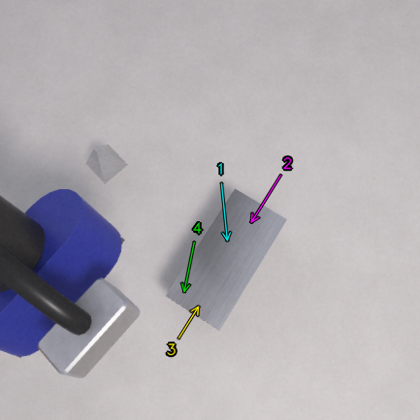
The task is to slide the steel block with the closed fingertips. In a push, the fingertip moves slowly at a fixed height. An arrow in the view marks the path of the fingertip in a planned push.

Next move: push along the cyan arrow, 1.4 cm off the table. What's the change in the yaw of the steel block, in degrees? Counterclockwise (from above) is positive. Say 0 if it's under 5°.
-15
